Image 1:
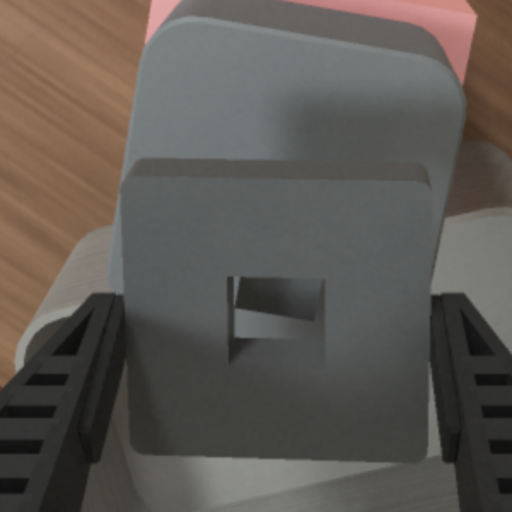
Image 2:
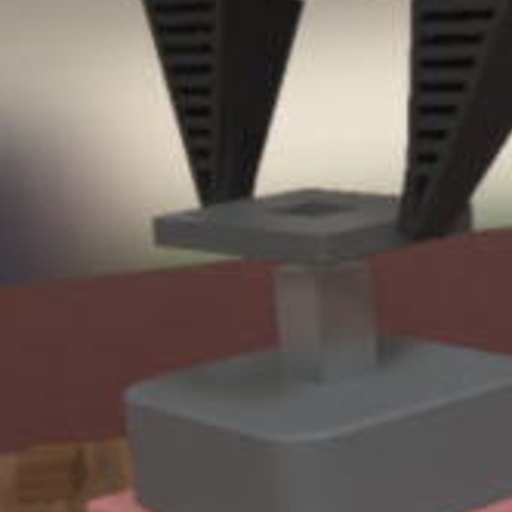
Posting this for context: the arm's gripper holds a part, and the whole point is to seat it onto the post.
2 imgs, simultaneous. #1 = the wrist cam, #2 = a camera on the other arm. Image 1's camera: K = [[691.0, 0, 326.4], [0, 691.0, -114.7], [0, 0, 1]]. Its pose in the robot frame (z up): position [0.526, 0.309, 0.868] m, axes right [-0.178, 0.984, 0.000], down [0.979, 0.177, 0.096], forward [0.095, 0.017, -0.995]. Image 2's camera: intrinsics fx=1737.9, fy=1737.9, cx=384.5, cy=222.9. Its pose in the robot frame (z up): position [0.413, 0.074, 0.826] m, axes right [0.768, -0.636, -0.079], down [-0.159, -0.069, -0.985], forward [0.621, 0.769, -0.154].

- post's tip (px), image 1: (281, 277)
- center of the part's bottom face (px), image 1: (280, 296)
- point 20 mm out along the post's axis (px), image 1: (270, 388)
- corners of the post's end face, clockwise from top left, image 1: (248, 232), (328, 246), (314, 321), (234, 308)
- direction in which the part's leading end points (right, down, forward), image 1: [0.03, -0.12, 0.99]
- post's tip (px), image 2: (321, 265)
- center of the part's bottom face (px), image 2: (314, 237)
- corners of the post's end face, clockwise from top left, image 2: (273, 268), (327, 256), (369, 262), (314, 274)
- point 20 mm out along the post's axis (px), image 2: (311, 152)
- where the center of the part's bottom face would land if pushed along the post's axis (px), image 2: (317, 266)
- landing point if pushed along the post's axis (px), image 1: (282, 272)
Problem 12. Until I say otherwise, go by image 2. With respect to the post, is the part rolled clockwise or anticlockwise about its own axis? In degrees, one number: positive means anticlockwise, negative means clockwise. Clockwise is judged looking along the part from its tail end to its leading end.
10
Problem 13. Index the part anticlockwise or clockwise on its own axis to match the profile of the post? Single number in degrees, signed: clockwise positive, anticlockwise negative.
10
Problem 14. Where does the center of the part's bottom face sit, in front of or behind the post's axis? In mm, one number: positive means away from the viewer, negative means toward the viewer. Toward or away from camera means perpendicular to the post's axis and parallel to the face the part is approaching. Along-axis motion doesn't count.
0
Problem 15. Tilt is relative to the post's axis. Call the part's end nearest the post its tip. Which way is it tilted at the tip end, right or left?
left
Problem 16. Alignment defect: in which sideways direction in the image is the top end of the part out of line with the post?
Right
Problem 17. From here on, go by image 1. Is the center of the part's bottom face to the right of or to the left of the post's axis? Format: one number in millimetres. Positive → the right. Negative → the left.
0
